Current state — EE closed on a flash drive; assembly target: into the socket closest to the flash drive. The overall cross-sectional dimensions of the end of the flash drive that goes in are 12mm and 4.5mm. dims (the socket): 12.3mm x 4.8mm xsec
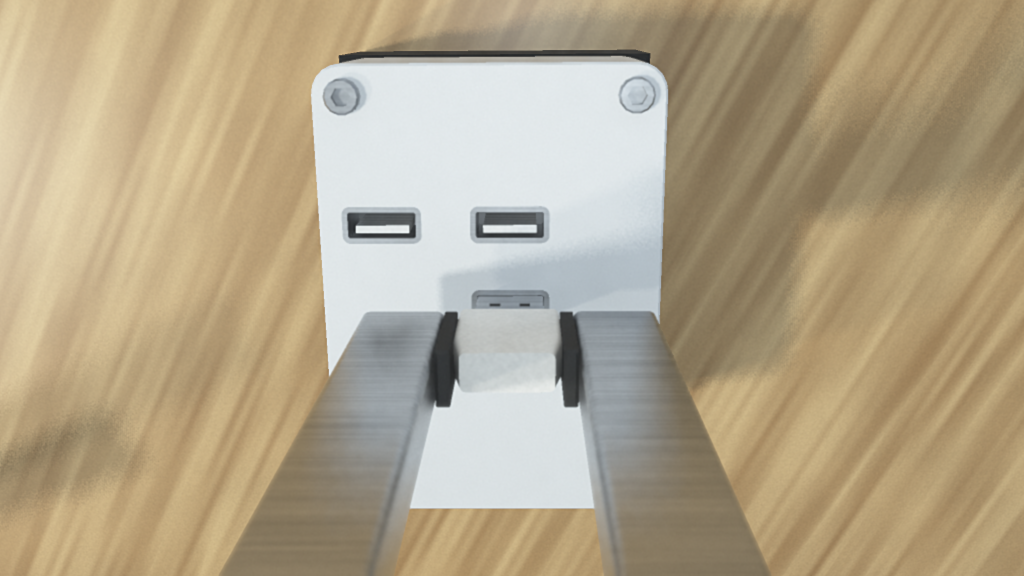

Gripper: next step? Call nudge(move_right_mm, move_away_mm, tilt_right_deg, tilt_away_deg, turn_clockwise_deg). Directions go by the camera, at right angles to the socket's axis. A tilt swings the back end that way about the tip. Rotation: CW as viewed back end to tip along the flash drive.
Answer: nudge(0.0, 0.1, 0, 0, 0)
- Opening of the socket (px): (510, 307)
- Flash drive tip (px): (510, 307)
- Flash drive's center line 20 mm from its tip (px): (508, 343)
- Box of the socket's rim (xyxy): [476, 295, 543, 320]
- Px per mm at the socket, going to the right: 5.4
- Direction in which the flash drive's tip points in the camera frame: [0.01, -0.27, 0.96]
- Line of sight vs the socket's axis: 17°
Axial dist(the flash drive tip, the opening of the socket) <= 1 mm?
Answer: Yes
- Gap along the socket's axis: 0.2 mm
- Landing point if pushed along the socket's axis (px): (510, 307)
